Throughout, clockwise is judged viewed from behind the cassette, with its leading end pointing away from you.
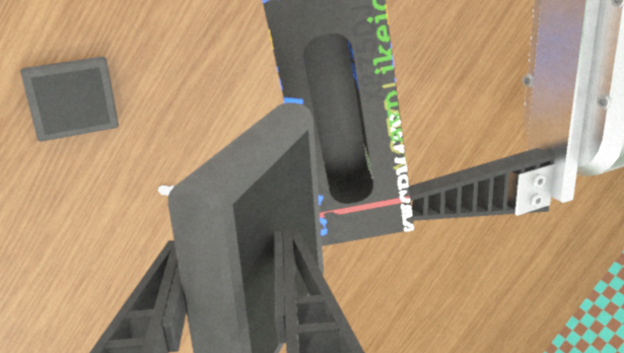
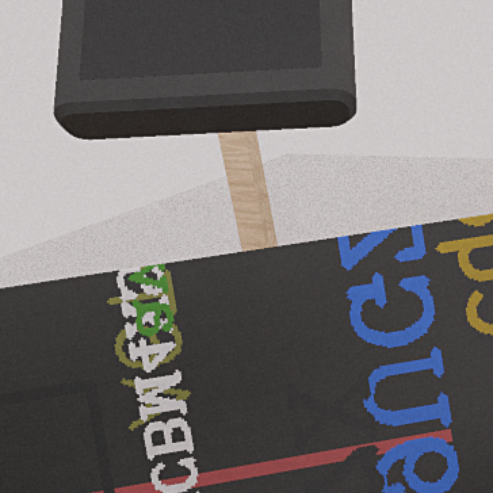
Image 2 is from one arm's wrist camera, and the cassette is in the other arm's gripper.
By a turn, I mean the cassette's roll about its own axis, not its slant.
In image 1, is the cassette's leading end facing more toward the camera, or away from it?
Away
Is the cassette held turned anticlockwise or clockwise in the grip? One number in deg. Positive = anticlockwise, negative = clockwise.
-0.8
